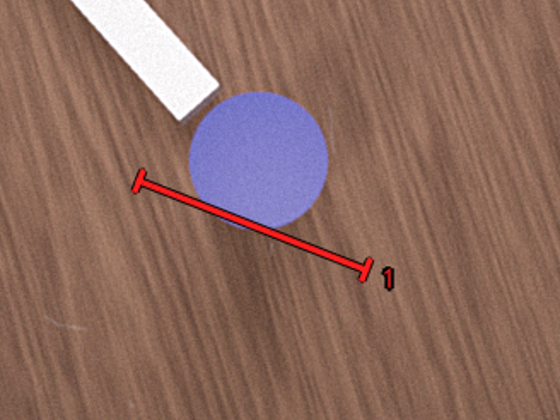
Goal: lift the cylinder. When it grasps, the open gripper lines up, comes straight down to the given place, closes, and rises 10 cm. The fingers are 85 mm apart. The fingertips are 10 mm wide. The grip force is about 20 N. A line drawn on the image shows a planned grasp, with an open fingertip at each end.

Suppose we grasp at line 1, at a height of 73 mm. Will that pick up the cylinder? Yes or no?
No
